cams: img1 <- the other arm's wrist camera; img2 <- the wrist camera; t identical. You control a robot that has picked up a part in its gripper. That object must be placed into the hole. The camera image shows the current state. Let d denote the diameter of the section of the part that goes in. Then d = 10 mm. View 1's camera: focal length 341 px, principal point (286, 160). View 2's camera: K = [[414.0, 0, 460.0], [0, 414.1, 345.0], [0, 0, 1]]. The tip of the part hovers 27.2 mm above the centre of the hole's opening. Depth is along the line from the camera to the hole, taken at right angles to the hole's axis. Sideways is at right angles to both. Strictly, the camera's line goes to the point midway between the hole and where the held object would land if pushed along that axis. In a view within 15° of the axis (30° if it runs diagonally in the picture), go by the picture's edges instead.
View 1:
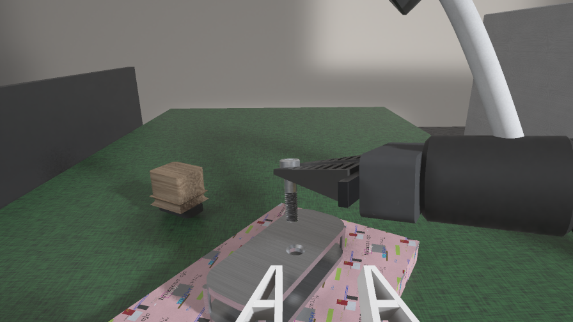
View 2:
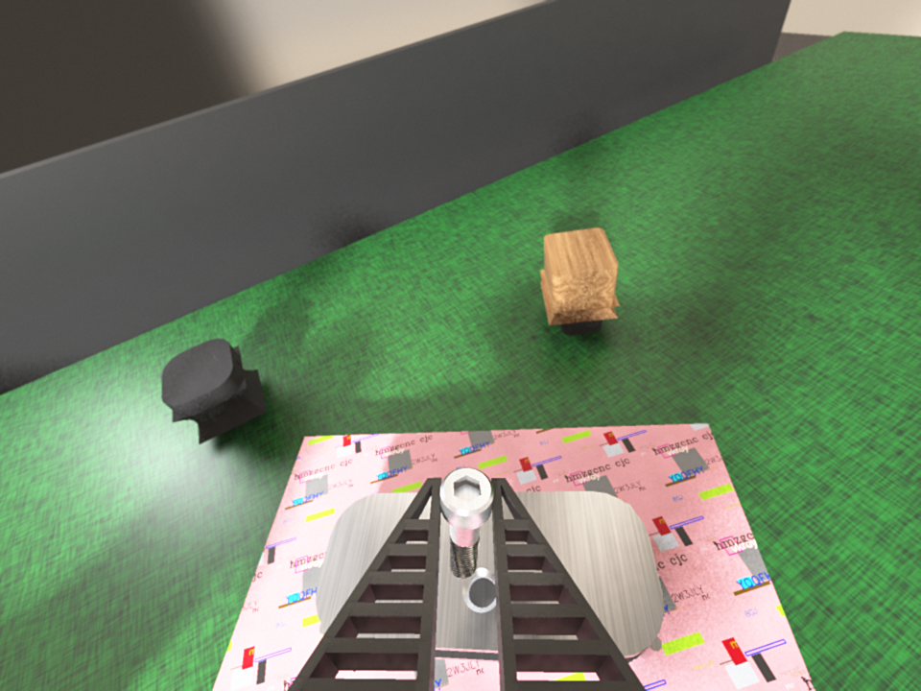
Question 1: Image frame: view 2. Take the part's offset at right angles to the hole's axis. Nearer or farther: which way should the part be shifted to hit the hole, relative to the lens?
Nearer
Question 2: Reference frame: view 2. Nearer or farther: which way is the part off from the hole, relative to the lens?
Farther
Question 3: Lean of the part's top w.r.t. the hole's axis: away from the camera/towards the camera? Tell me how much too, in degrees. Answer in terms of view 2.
away, 2°
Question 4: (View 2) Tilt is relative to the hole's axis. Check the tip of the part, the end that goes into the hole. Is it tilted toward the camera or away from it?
Toward the camera
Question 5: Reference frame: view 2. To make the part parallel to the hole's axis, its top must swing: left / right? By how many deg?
left, 13°
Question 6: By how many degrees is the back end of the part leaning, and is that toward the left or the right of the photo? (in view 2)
13°, toward the right.
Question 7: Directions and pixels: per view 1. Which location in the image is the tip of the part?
(292, 220)
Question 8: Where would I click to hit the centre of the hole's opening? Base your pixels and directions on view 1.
(295, 249)
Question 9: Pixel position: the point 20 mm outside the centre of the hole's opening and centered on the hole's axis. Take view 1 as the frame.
(295, 227)
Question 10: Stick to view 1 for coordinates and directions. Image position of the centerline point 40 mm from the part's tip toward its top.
(289, 169)
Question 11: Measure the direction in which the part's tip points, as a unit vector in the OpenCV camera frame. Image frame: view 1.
[0.04, 0.99, 0.10]
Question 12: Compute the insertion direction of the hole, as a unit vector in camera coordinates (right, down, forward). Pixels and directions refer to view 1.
[0.01, 0.95, 0.33]
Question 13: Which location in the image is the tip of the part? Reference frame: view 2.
(463, 565)
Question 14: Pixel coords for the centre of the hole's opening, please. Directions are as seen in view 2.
(481, 589)
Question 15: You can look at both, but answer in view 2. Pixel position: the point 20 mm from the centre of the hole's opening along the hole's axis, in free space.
(474, 575)
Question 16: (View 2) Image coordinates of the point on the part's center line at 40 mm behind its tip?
(466, 503)
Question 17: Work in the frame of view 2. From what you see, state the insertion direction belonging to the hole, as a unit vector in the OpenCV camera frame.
[0.16, 0.68, 0.71]
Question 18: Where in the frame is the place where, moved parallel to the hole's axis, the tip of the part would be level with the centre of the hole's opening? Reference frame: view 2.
(473, 585)
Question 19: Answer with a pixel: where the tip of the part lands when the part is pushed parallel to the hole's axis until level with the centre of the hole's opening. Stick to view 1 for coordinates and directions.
(292, 251)
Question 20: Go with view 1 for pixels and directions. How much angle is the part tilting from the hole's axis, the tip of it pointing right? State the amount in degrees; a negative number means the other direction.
2
